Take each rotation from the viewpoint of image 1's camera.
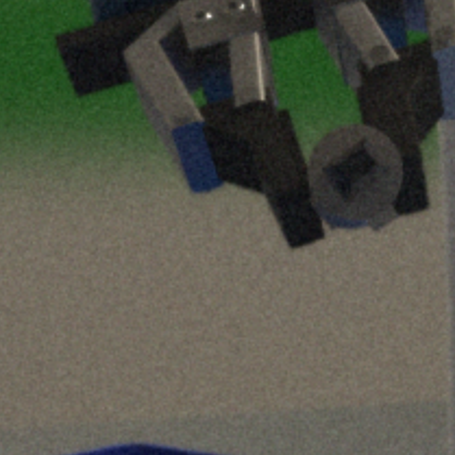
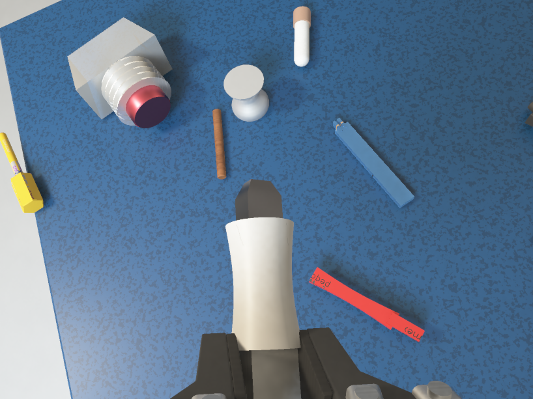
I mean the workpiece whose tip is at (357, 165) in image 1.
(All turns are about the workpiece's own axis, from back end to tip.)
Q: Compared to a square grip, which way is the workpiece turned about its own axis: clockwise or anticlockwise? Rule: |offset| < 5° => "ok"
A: Anticlockwise

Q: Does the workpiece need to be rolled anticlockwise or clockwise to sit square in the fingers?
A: Clockwise
